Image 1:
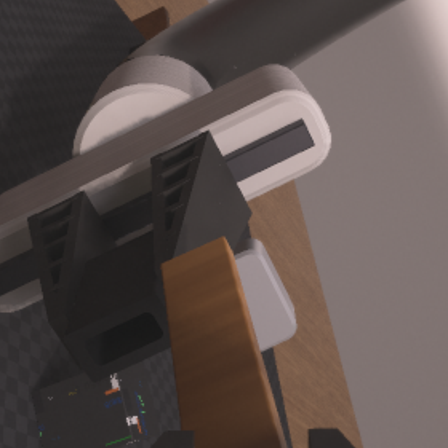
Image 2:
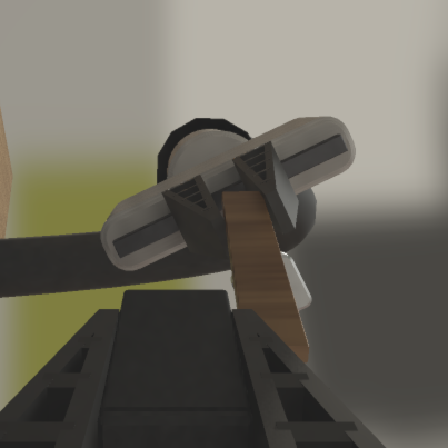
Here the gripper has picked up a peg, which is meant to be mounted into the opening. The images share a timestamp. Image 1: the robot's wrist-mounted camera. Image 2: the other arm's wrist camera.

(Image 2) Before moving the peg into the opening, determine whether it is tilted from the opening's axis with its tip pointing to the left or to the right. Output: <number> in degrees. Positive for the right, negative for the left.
-3
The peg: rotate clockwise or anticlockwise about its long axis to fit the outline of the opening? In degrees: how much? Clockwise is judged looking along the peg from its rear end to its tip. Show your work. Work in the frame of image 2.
Across its tip, its midline runs from (244, 355) to (308, 354)
Matched to the opening, that would run from (244, 354) to (308, 355)
So it's rolled about 2° clockwise
Final answer: 2° anticlockwise
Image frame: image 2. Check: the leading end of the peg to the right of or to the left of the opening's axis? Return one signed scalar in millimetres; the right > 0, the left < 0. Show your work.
Tip at (276, 354), opening at (175, 317)
Gap along the axis ≈ 1.7 mm
Pushed straight in, it lands at (278, 359)
Its miss has a component of 93.8 px to the right
Scale that way ≈ 4.44 px/mm
Offset = 93.8 / 4.44 = 21.1 mm
Final answer: 21.1
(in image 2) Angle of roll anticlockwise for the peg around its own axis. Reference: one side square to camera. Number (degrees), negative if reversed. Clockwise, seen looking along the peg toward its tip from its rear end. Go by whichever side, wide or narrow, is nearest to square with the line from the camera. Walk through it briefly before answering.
Across its tip, its midline runs from (244, 355) to (308, 354)
Square to the camera, that would run from (245, 360) to (308, 349)
So it's rolled about 12° anticlockwise
Final answer: 12
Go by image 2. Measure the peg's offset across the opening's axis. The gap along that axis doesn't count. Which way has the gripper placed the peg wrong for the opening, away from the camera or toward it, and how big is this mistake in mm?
Away from the camera, 14.4 mm.
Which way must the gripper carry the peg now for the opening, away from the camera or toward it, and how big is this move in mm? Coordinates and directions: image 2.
Toward the camera, 14.4 mm.
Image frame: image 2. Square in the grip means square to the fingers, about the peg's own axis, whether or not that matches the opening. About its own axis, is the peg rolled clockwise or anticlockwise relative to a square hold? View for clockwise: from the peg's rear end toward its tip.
anticlockwise
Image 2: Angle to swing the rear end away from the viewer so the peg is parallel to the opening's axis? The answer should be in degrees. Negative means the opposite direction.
11
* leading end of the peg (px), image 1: (197, 259)
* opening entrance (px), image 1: (123, 339)
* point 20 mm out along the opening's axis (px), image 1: (115, 394)
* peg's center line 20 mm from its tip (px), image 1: (209, 320)
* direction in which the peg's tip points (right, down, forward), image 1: [-0.19, -0.48, 0.85]
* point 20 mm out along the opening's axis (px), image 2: (175, 275)
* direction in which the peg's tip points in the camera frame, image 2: [-0.01, 0.40, -0.91]
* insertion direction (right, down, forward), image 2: [0.00, 0.21, -0.98]
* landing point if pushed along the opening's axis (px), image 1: (197, 255)
